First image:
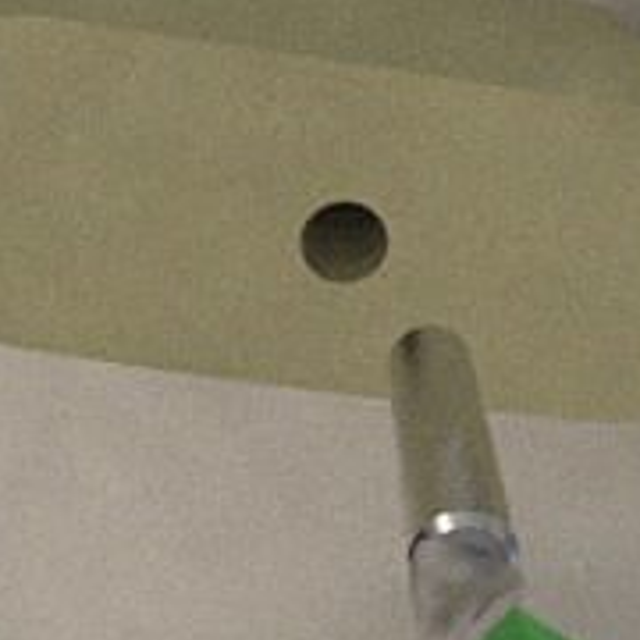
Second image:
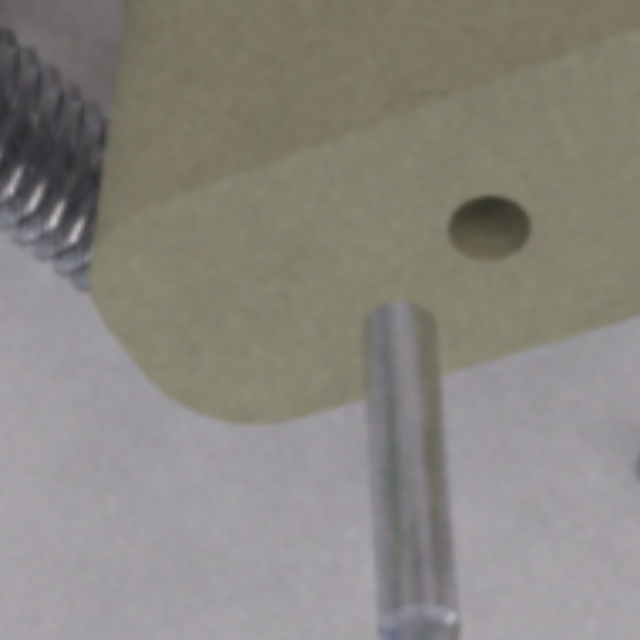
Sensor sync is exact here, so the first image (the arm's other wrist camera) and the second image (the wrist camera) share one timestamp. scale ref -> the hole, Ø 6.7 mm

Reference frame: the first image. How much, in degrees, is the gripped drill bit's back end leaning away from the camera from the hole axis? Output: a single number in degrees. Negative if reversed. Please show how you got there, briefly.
If it were straight, the gripped drill bit would be seen about 27° from end-on
It's seen about 23° from end-on
Its back end leans 27 - 23 = 4° towards the camera, so its leading end points away from the camera
=> -4

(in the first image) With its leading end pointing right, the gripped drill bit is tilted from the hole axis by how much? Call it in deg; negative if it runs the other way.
1

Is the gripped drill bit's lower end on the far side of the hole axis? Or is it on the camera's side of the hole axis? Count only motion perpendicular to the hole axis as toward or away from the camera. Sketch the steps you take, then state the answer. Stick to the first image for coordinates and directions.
The first image: leading end at (429, 362), hole at (344, 242)
The second image: leading end at (398, 323), hole at (489, 229)
Let g be the gap along the axis, d the offset away from the first image's camera, and s the offset to the right in the first image
s ≈ 4.4 mm
In the first image it looks 9.1 mm out along the axis: 0.37 g + 0.93 d - 0.05 s = 9.1
In the second image it looks 6.6 mm out along the axis: 0.68 g - 0.56 d + 0.48 s = 6.6
Solving: g = 11.2 mm, d = 5.6 mm
=> far side
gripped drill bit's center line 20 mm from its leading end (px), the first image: (452, 493)
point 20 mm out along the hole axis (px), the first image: (360, 359)
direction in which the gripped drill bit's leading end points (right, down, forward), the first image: [-0.02, -0.16, 0.99]
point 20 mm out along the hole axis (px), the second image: (490, 422)
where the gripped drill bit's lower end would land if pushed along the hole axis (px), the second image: (401, 218)
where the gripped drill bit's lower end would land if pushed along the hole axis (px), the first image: (414, 298)

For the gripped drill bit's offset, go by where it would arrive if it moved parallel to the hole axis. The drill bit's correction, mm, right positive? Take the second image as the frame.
7.0 mm

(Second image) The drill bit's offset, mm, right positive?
-7.0 mm
